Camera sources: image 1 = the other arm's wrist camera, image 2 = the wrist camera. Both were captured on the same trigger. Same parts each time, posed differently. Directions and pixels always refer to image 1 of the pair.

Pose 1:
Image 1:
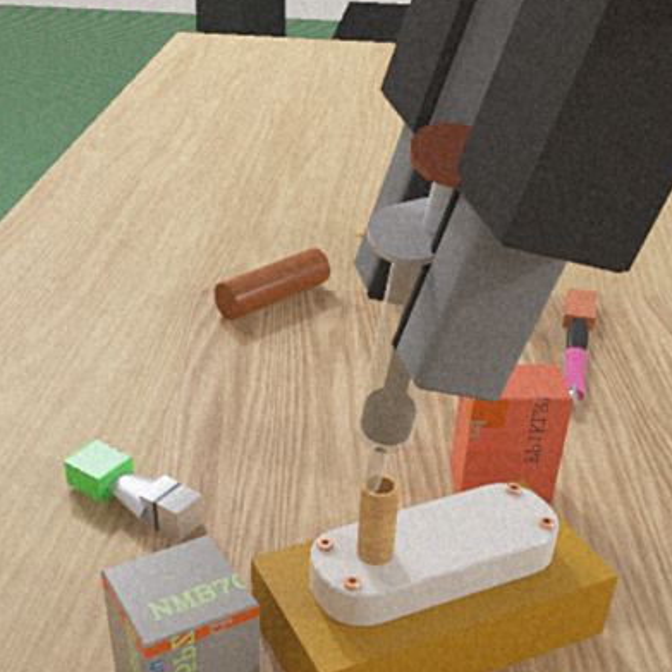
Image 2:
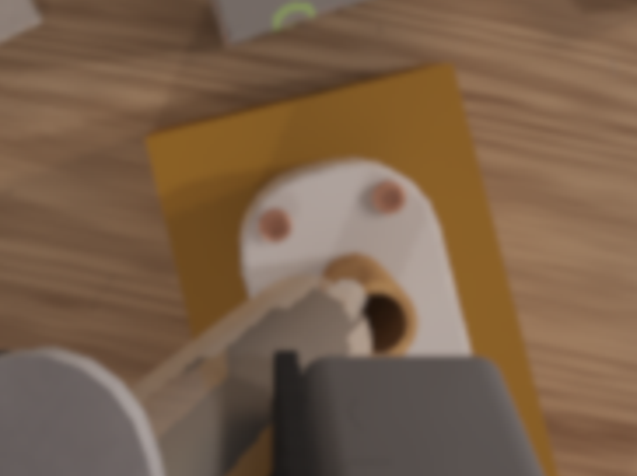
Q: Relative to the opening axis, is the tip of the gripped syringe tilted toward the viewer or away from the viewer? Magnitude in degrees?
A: 16° away
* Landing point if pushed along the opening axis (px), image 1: (369, 496)
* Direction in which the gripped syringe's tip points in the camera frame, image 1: [-0.08, 0.58, 0.81]

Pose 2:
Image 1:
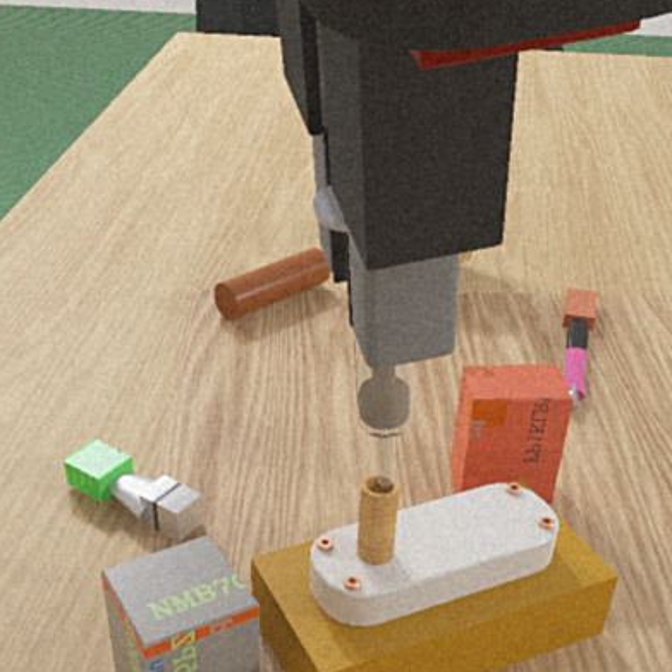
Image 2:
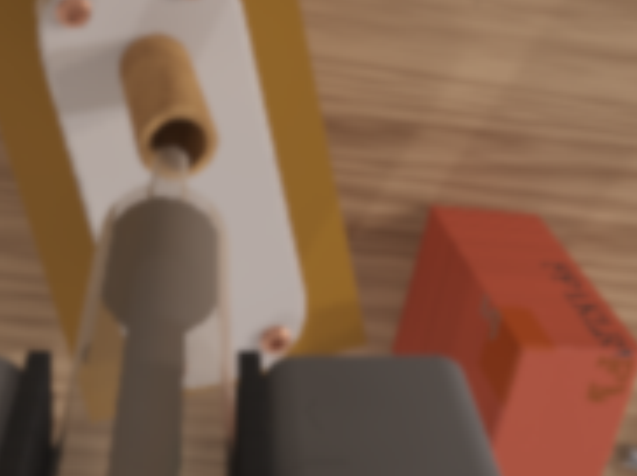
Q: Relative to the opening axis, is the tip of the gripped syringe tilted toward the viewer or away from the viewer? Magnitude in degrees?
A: 11° away
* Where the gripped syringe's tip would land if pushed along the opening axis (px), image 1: (385, 487)
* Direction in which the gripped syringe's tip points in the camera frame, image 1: [0.08, 0.67, 0.74]

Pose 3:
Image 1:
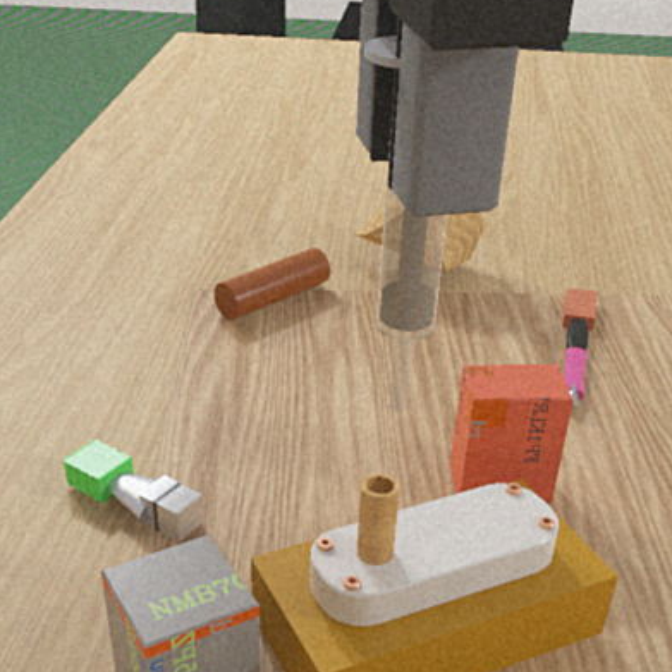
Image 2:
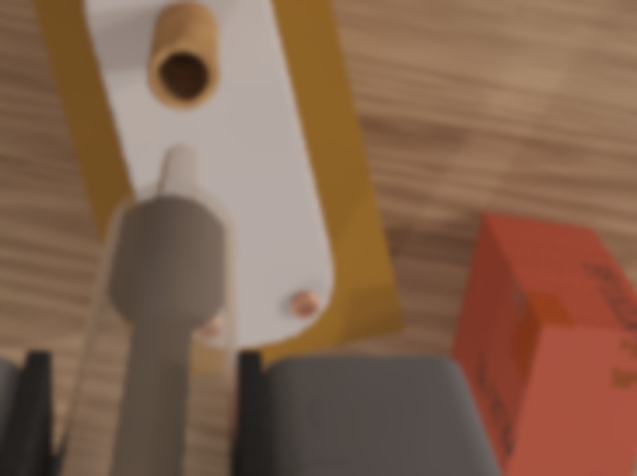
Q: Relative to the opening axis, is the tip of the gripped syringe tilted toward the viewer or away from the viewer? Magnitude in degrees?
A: 1° away
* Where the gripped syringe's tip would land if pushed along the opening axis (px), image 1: (390, 483)
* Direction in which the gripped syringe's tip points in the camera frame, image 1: [-0.01, 0.78, 0.62]
